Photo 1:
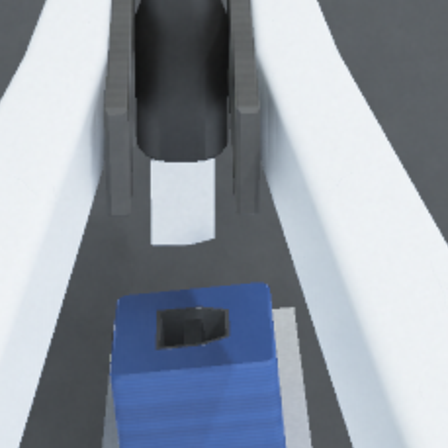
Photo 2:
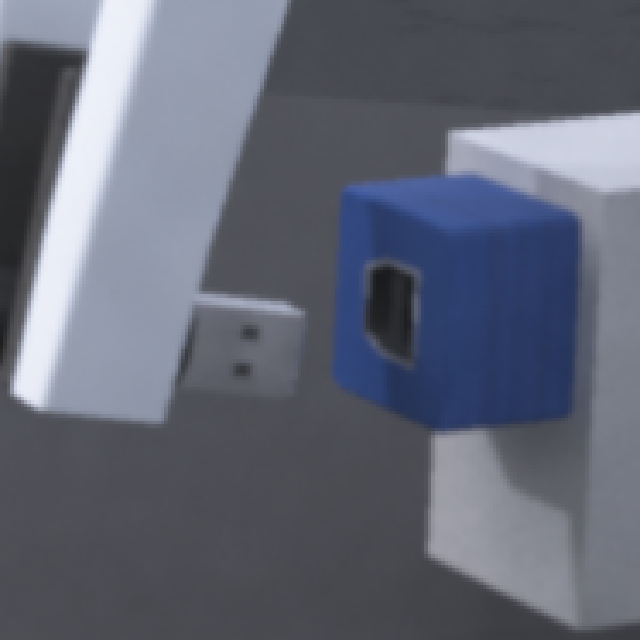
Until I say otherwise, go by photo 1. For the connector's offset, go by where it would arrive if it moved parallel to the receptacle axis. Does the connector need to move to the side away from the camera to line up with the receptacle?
No
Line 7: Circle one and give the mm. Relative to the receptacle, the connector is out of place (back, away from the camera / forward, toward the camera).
Back, away from the camera, 2.5 mm
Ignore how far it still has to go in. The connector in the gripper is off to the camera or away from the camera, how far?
Away from the camera, 2.5 mm.
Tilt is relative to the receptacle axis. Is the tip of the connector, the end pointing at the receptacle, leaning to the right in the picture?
No
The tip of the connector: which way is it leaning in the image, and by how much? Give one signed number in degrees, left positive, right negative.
5°
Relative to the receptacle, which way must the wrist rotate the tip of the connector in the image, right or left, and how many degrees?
Right, 5 degrees
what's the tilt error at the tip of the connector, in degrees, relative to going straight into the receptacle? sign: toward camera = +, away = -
-11°
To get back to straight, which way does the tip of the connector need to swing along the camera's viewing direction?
Toward the camera
